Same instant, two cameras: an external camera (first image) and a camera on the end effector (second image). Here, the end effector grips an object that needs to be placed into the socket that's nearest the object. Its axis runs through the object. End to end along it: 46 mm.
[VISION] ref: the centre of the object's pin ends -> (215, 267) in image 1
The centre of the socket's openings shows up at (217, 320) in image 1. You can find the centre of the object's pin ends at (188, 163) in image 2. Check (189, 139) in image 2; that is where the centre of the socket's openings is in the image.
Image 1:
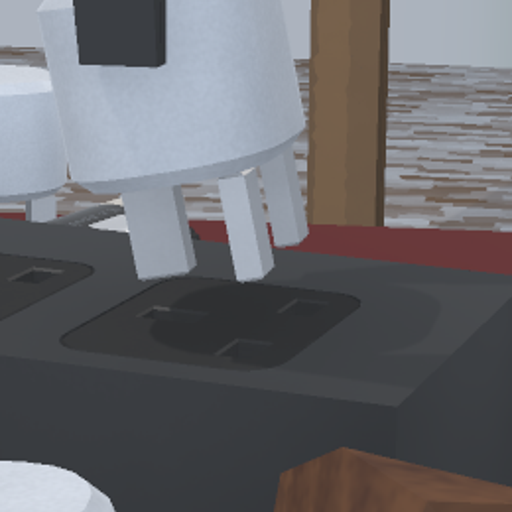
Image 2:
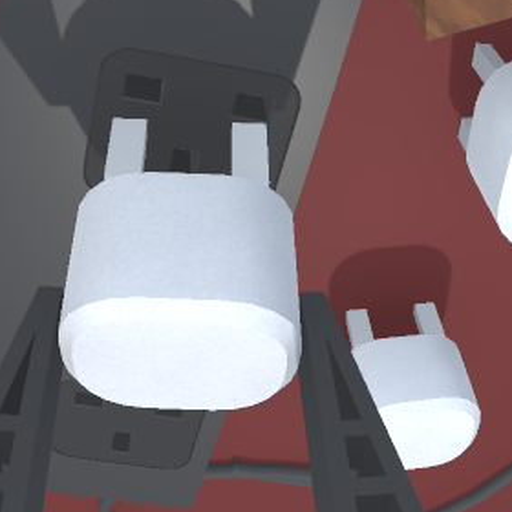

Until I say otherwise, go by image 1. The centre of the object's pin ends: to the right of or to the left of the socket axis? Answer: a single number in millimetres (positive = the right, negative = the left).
0
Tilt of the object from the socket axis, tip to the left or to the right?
right
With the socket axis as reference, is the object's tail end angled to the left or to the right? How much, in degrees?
11 degrees left
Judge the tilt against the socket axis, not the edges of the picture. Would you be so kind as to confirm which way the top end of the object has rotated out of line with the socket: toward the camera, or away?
Away
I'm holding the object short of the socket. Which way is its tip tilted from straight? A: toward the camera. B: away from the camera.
A
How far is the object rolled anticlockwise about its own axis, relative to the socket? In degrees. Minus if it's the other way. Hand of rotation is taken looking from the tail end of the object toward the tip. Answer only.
10
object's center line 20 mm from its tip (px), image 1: (190, 141)
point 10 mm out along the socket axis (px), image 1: (218, 257)
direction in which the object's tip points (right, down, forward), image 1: [0.16, 0.98, 0.12]
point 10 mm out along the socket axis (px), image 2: (188, 166)
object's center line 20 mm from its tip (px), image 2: (184, 242)
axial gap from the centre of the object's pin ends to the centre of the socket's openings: 8 mm
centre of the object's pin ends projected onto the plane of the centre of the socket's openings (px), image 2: (188, 141)
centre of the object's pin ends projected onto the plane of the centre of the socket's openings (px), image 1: (214, 319)
